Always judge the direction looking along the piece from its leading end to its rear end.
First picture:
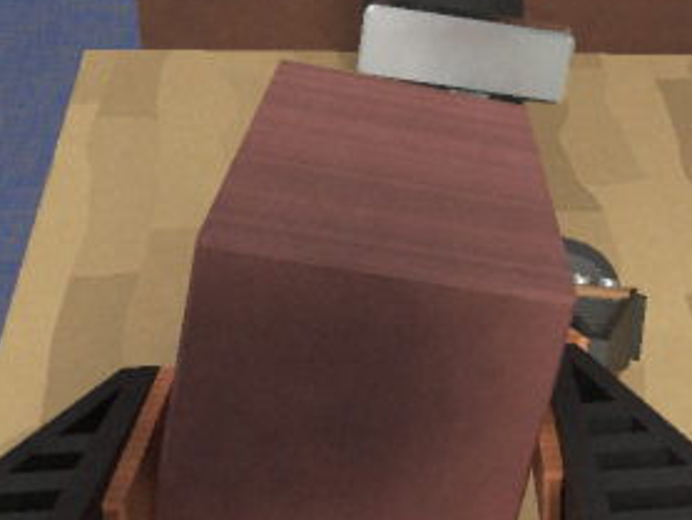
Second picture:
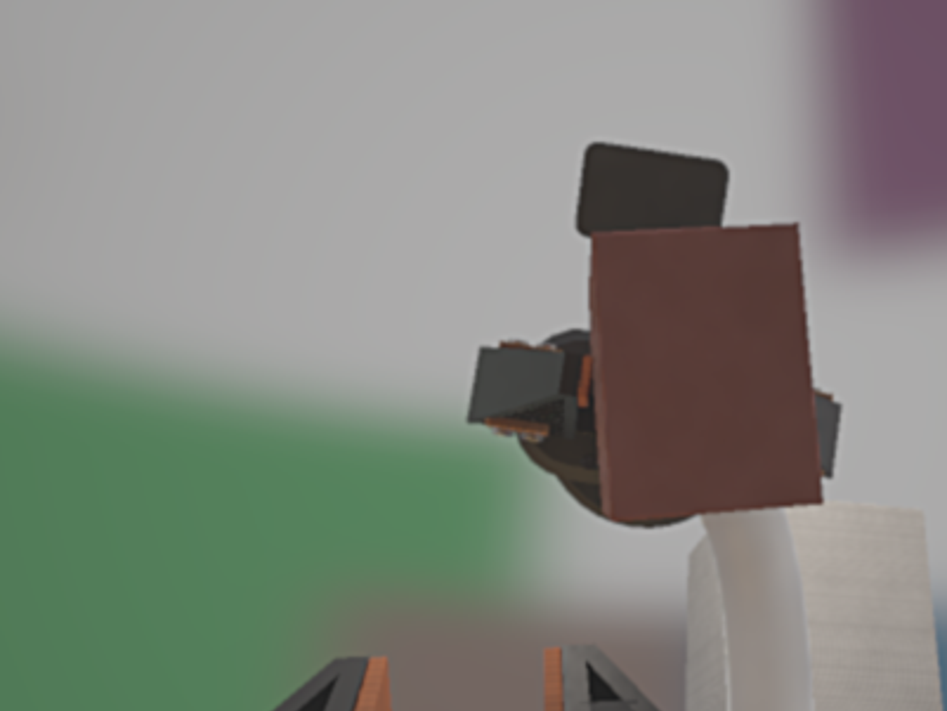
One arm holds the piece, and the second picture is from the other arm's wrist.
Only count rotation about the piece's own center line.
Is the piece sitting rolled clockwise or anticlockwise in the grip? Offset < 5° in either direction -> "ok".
Anticlockwise

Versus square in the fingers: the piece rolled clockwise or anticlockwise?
Anticlockwise

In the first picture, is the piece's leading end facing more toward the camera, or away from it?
Away

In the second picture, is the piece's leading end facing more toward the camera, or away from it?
Toward
